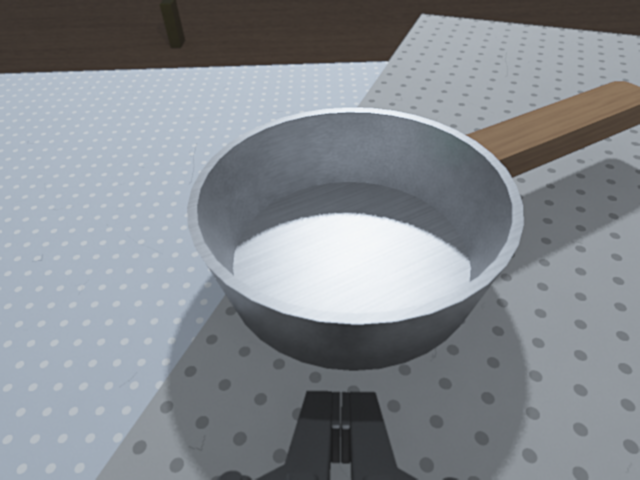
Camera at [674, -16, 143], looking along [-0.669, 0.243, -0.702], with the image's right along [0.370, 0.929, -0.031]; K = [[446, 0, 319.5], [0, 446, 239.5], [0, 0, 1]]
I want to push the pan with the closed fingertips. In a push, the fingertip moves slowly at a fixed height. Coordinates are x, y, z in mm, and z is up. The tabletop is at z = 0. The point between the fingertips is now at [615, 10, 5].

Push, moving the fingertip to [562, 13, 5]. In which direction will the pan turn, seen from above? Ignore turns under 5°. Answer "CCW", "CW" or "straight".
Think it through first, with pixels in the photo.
The push goes from [340, 407] to [296, 284].
In the photo, it goes mostly up.
The center of mass is at [370, 227]. Projected to the push's height, it's at [369, 242].
The push's line passes left of the center of mass.
Pushing up, left of the center of mass, turns it clockwise.
Answer: CW
